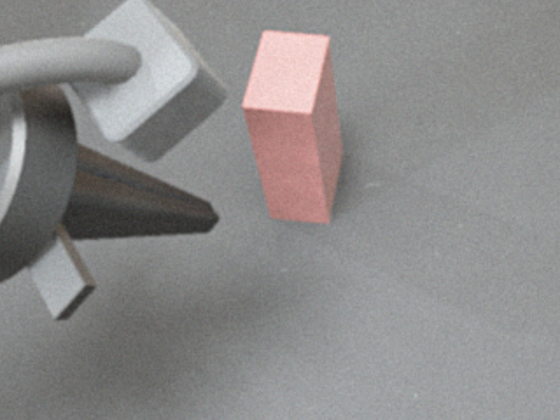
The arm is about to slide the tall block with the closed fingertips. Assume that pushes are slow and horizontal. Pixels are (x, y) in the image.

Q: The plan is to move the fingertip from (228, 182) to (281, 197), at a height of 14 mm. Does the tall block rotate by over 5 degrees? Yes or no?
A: Yes
